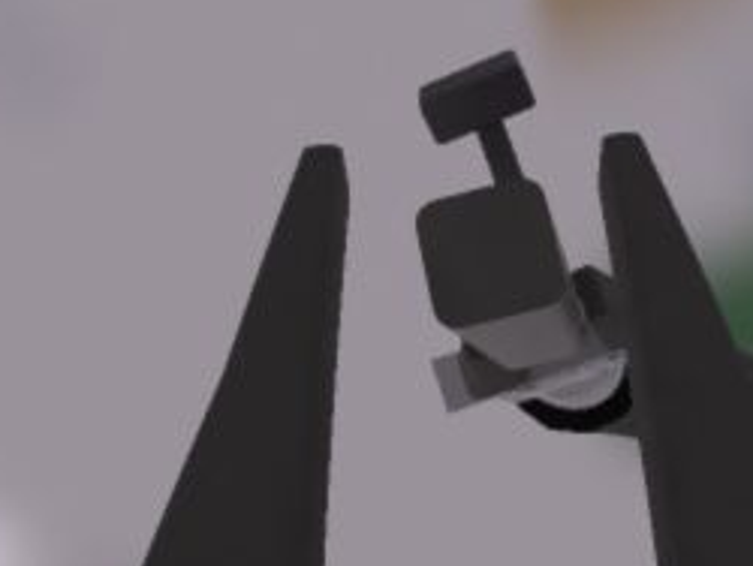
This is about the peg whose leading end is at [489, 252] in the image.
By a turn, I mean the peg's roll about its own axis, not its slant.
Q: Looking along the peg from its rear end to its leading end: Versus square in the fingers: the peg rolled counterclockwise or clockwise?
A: counterclockwise

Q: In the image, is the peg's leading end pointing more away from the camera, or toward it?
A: toward
